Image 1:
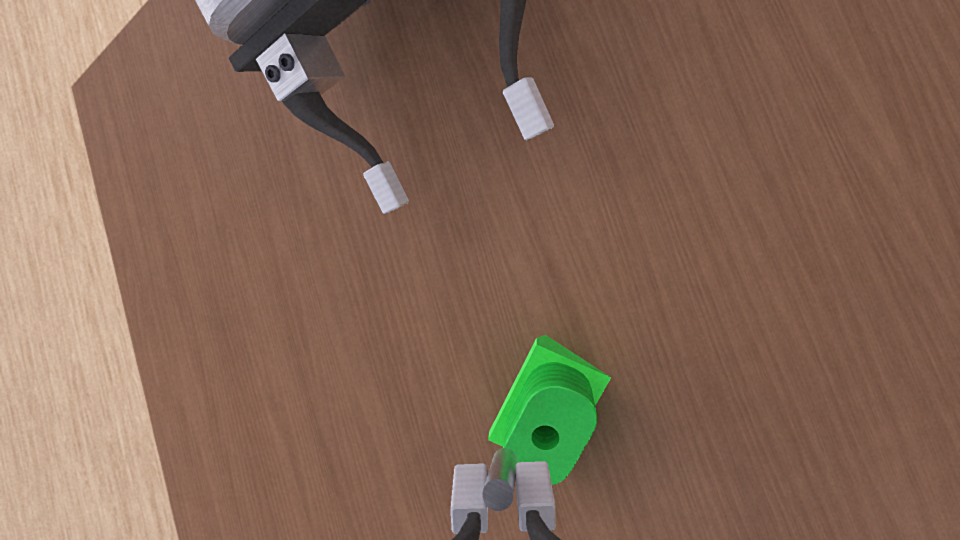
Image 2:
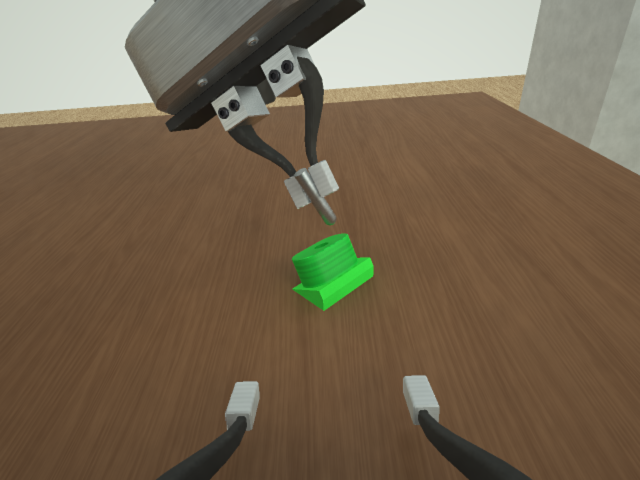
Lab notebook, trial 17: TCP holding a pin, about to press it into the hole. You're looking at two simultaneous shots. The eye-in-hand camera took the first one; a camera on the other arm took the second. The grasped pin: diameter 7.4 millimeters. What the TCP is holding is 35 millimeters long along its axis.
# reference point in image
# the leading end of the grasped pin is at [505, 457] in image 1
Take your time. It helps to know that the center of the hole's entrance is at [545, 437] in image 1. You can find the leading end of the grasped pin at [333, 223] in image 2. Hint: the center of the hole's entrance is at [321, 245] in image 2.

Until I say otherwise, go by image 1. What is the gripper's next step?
Swing the pin's tail end 21° away from the camera, pivoting on its leading end. Shift the pin 12.0 mm right and 1.1 mm toward the camera. Then push it straight in.
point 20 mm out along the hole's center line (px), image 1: [546, 478]
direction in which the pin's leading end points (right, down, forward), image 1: [0.09, 0.10, 0.99]
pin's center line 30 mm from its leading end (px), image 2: [305, 180]
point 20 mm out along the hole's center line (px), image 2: [308, 213]
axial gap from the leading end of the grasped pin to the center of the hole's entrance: 10.2 mm
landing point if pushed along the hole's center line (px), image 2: [339, 240]
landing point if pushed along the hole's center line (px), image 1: [507, 438]

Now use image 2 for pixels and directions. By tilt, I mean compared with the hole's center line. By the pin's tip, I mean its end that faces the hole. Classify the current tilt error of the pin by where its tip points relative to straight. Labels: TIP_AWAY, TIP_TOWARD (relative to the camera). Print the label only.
TIP_AWAY
